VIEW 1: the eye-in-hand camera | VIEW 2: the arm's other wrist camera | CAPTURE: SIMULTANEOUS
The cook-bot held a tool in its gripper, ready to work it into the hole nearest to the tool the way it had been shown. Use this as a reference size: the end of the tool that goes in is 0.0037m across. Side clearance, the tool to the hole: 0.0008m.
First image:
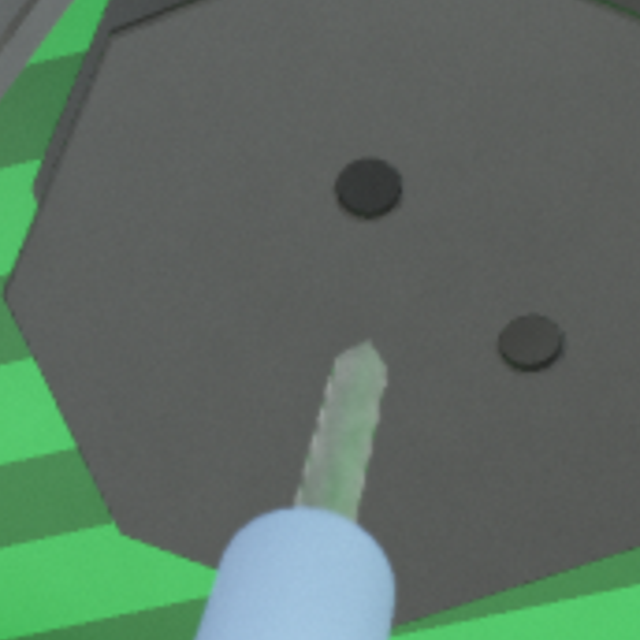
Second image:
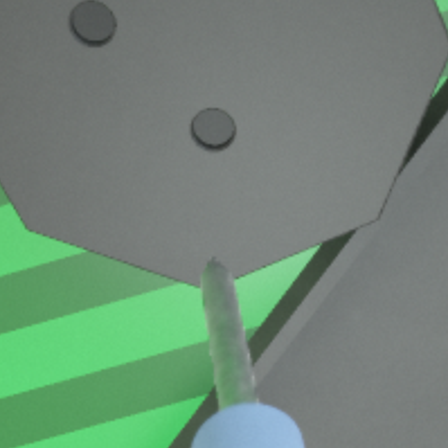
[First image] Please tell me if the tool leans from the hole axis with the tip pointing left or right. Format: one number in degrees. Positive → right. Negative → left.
6
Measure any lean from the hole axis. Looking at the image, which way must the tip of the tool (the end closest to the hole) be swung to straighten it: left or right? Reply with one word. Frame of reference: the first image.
left
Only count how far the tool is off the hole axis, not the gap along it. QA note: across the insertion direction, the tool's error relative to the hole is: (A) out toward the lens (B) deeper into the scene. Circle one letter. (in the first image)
A
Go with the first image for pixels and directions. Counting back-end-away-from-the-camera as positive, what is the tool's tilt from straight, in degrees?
-5 degrees
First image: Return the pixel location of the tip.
x=366, y=343
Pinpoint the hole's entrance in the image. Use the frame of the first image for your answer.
x=369, y=191
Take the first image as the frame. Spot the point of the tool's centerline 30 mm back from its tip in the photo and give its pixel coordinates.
x=319, y=534
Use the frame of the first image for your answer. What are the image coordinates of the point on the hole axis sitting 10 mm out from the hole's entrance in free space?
x=372, y=238
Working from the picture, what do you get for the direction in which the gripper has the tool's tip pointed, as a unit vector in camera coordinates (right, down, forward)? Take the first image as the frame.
[0.17, -0.32, 0.93]
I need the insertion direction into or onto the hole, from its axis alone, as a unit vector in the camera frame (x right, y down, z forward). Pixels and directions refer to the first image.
[0.05, -0.39, 0.92]
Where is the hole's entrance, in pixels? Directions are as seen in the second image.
x=213, y=130
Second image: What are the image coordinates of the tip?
x=212, y=258
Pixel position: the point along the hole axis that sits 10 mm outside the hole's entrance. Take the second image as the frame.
x=209, y=155
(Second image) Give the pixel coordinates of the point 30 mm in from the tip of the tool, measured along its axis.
x=239, y=408
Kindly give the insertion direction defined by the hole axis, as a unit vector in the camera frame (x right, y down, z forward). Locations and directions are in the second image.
[-0.05, -0.45, 0.89]
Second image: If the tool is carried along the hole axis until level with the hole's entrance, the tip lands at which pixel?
x=224, y=152
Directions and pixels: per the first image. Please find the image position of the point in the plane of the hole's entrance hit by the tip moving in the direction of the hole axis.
x=355, y=157
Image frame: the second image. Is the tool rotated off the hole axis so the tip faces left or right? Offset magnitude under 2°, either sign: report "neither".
Left
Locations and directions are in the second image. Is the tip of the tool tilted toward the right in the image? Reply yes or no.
no
